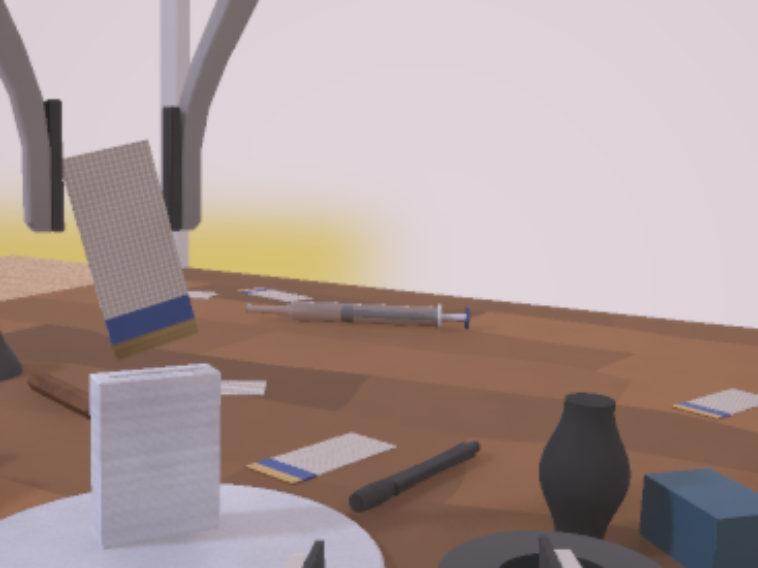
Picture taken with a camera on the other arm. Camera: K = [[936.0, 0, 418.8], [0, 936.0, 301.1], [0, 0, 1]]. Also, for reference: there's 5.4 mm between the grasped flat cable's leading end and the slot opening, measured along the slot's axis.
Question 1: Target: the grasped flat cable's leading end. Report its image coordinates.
[158, 346]

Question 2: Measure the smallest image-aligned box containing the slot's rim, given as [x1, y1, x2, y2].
[108, 367, 201, 377]

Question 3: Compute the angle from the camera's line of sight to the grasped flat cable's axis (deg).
73

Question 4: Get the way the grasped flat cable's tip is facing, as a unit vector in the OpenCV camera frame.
[0.17, 0.94, 0.30]

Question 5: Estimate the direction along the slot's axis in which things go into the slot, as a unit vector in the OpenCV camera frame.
[-0.04, 0.98, 0.17]

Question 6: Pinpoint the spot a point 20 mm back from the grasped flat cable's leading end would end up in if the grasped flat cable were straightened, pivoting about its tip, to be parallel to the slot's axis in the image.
[158, 261]

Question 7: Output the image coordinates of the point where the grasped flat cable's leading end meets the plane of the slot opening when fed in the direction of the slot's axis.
[158, 369]

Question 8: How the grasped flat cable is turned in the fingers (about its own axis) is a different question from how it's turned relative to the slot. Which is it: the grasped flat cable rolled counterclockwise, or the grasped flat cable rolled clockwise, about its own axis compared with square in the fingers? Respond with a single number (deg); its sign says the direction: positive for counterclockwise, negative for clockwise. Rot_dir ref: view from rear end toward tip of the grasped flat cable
0

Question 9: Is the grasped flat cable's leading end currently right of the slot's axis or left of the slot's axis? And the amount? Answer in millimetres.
0.4 mm right

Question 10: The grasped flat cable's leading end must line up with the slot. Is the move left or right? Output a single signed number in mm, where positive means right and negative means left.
-0.4

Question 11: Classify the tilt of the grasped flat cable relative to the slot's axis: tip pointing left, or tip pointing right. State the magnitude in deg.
14° right

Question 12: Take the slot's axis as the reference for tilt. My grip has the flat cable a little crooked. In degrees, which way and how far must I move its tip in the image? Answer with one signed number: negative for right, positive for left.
14°

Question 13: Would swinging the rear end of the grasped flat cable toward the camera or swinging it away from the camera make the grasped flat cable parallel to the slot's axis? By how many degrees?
4° away
